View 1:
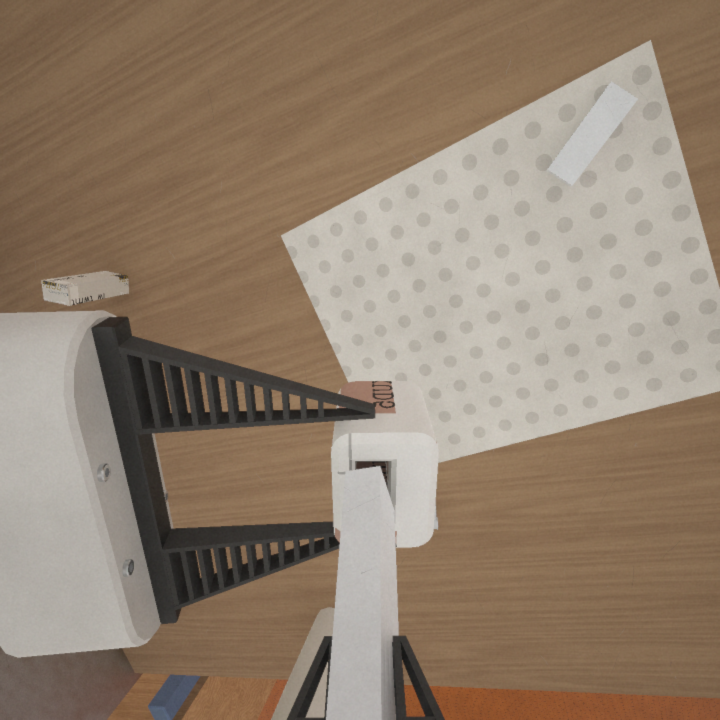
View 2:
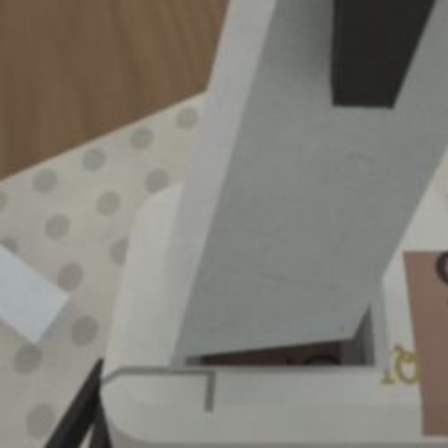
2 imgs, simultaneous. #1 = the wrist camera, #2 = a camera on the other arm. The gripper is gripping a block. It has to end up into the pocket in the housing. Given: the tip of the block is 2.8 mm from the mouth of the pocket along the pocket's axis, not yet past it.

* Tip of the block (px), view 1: [370, 491]
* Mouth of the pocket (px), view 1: [373, 492]
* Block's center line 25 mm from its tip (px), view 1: [369, 569]
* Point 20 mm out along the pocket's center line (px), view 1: [374, 539]
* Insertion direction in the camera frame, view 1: [-0.01, -0.36, 0.93]
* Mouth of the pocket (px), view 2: [281, 310]
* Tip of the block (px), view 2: [256, 302]
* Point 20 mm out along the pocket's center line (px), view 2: [278, 193]
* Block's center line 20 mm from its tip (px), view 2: [297, 190]
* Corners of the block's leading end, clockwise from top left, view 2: [162, 266], [329, 253], [352, 338], [171, 358]
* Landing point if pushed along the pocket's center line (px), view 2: [257, 316]
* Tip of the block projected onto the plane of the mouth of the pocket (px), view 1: [370, 485]

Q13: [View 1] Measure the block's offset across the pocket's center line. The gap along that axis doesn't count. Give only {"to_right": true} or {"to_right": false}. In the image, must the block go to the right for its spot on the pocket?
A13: {"to_right": true}

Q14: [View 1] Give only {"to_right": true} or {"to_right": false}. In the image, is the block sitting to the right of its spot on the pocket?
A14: {"to_right": false}

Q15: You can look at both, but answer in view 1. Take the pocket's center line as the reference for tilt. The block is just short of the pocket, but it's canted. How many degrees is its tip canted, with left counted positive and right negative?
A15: -2.0°

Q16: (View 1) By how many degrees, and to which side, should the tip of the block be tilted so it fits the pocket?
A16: 2.0° to the left

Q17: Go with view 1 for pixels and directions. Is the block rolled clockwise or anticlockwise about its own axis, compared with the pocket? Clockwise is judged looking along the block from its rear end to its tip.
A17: Anticlockwise

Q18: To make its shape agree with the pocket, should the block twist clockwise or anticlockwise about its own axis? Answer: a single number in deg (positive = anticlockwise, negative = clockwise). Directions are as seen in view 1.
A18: -13.3

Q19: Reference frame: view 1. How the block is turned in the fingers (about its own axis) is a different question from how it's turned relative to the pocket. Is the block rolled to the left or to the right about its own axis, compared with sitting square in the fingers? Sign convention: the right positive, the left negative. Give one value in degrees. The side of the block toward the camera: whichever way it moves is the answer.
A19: -13.5

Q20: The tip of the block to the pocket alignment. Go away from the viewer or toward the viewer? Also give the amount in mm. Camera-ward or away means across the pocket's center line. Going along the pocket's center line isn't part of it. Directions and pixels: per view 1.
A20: 3 mm away

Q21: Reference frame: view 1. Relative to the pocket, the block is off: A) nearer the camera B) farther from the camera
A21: A

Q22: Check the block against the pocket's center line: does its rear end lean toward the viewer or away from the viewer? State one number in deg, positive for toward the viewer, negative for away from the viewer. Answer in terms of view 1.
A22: -13.5

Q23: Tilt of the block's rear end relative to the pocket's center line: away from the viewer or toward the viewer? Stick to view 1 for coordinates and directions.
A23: Away

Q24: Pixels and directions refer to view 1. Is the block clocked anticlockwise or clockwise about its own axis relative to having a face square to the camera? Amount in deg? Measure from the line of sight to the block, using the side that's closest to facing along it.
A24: 13.9° anticlockwise
